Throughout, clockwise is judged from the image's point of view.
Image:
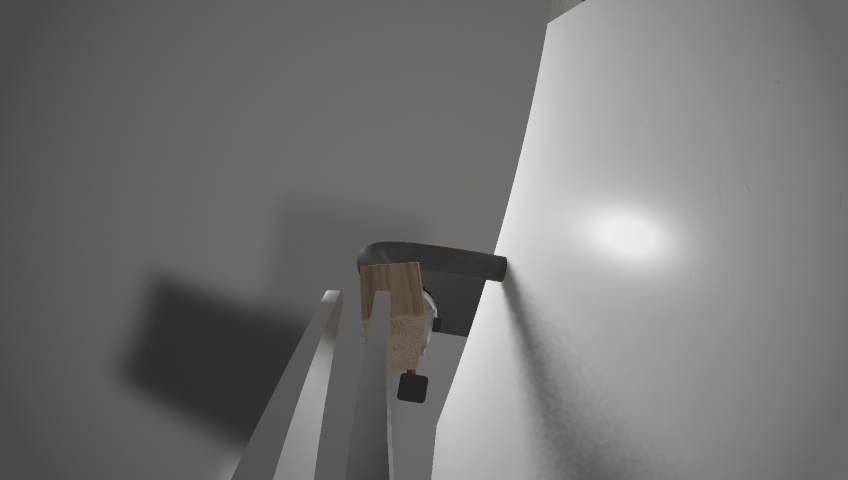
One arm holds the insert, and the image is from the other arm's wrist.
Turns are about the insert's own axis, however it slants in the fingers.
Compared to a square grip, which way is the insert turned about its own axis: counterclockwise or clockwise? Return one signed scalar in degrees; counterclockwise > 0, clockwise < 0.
16
